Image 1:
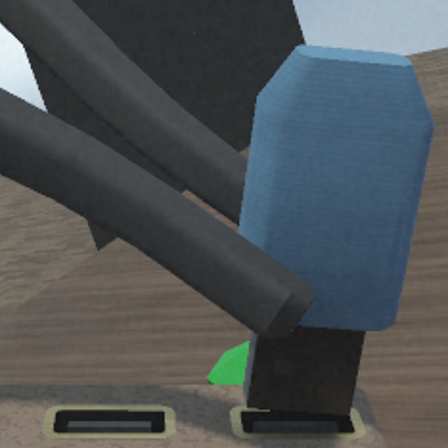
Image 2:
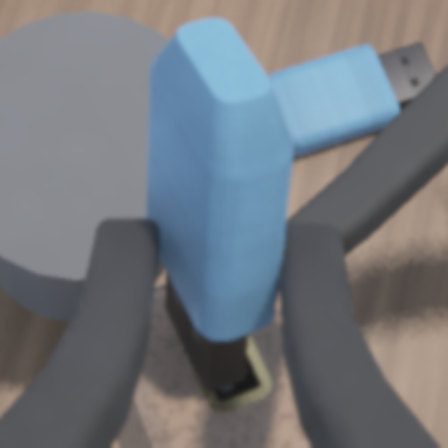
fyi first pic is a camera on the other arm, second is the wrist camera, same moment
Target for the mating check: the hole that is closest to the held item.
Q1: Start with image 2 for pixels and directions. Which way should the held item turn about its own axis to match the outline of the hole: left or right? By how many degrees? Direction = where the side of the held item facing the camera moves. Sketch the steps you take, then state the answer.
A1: Across its leading end, its midline runs from (185, 350) to (222, 336)
Matched to the hole, that would run from (184, 349) to (222, 337)
So it's rolled about 2° right
Final answer: Left, 2°

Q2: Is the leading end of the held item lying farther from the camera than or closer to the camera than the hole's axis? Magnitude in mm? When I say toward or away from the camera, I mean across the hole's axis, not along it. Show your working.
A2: Image 2: leading end at (203, 343), hole at (218, 345)
Image 1: leading end at (295, 402), hole at (296, 422)
Let g be the gap along the axis, d the offset away from image 2's camera, and s the offset to the right in image 2
s ≈ -1.6 mm
In image 2 it looks 0.1 mm out along the axis: 0.51 g + 0.86 d + 0.01 s = 0.1
In image 1 it looks 2.2 mm out along the axis: 0.87 g - 0.15 d - 0.47 s = 2.2
Solving: g = 1.5 mm, d = -0.8 mm
Final answer: Closer, 0.8 mm

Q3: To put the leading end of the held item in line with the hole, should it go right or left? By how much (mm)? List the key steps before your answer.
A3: Leading end at (203, 343), hole at (218, 345)
Gap along the axis ≈ 1.5 mm
Pushed straight in, it lands at (203, 350)
Its miss has a component of 14.6 px left
Scale that way ≈ 9.02 px/mm
Offset = 14.6 / 9.02 = 1.6 mm
Final answer: Right, 1.6 mm

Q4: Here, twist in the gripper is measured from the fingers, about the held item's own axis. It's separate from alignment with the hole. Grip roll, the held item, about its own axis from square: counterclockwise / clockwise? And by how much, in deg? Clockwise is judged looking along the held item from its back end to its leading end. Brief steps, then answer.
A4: Across its leading end, its midline runs from (185, 350) to (222, 336)
Square in the fingers, that would run from (183, 342) to (224, 344)
So it's rolled about 26° counterclockwise
Final answer: Counterclockwise, 26°

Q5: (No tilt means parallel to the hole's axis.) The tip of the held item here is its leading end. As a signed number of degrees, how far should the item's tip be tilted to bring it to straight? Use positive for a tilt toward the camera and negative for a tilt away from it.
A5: -6°
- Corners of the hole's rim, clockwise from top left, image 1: (239, 410), (348, 410), (356, 434), (243, 433)
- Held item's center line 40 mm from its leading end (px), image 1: (351, 67)
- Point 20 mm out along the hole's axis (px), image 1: (304, 258)
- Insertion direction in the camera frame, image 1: [0.00, 0.96, 0.28]
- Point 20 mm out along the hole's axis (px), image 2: (226, 238)
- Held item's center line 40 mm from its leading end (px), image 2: (222, 69)
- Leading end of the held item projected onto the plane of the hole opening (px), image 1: (294, 414)

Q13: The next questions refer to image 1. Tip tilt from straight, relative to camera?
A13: 2° away from the camera.

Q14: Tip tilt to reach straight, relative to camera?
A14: 2° toward the camera.
